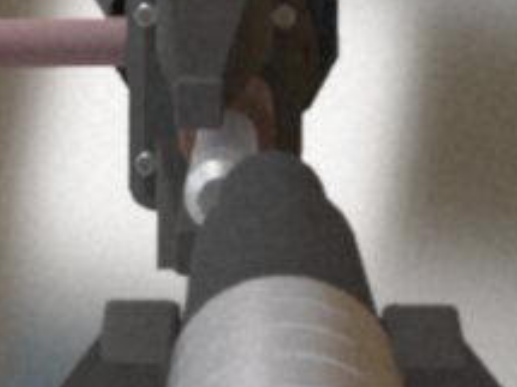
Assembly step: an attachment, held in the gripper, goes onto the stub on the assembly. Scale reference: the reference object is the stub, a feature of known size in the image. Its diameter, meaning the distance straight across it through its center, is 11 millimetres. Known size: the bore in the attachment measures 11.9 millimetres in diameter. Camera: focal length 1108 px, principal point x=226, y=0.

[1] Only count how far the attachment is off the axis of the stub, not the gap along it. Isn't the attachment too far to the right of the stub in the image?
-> Yes
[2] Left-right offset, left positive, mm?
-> -8 mm
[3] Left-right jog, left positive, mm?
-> 8 mm
